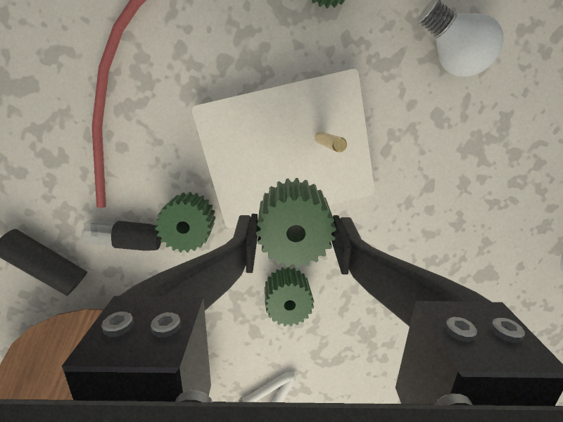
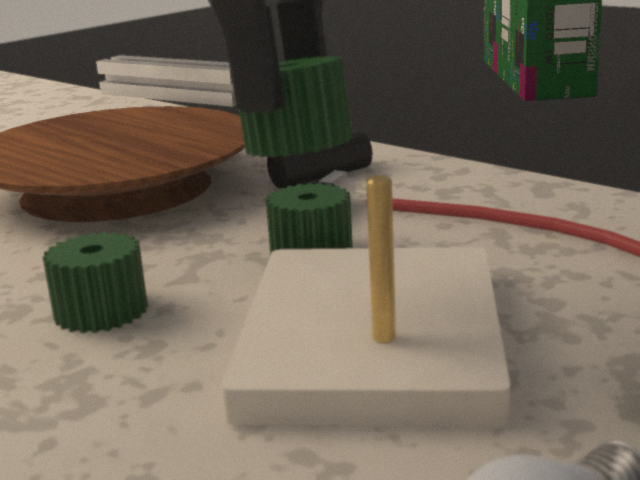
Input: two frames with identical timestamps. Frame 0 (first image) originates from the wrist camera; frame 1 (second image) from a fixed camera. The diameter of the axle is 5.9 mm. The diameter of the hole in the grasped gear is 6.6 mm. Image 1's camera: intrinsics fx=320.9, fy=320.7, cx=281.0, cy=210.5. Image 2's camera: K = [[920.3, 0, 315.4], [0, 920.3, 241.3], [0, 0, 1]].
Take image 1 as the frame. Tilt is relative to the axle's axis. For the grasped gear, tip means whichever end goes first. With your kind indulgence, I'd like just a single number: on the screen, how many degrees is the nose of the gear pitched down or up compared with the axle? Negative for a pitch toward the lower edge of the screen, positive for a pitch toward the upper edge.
+6°

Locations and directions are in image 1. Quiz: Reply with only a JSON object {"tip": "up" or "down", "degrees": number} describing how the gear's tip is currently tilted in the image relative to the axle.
{"tip": "up", "degrees": 6}

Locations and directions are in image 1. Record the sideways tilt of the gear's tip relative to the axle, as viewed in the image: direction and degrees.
Right, 4°

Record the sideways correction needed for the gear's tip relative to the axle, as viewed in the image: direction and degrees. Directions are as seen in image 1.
Left, 4°

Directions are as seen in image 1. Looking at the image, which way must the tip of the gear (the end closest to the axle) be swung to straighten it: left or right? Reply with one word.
left

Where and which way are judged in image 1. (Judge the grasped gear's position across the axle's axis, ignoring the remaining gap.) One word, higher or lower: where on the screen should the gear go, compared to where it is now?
higher

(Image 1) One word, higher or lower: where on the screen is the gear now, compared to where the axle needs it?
lower

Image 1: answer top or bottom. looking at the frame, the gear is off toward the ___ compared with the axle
bottom

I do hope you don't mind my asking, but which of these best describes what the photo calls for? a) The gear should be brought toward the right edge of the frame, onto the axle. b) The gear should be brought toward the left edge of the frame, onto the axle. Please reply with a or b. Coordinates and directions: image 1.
a
